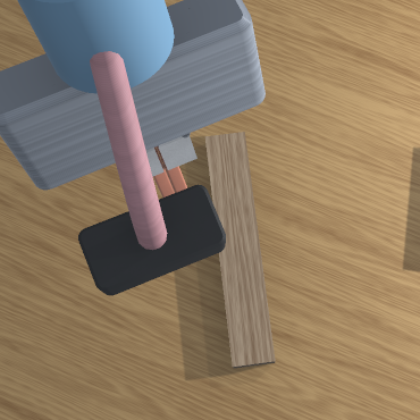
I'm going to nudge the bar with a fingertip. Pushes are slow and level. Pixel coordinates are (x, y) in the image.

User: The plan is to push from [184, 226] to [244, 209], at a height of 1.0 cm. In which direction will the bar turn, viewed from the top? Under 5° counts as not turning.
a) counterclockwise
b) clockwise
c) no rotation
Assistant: b
